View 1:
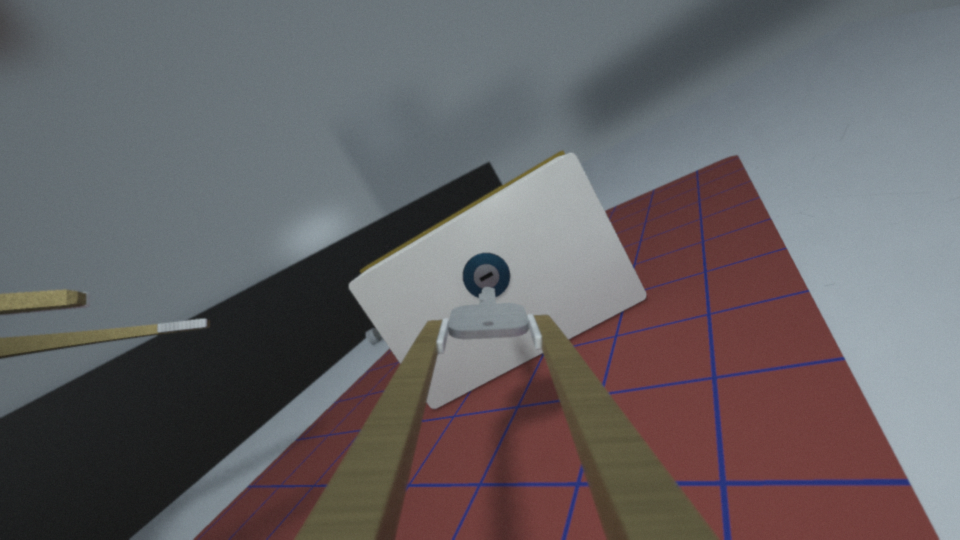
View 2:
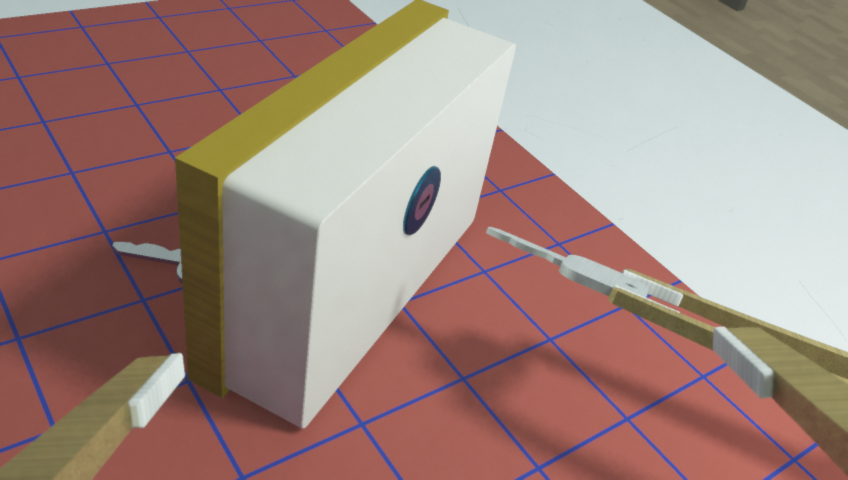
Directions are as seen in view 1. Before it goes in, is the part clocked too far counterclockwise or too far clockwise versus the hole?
clockwise

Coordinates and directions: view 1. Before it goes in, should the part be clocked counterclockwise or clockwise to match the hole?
counterclockwise
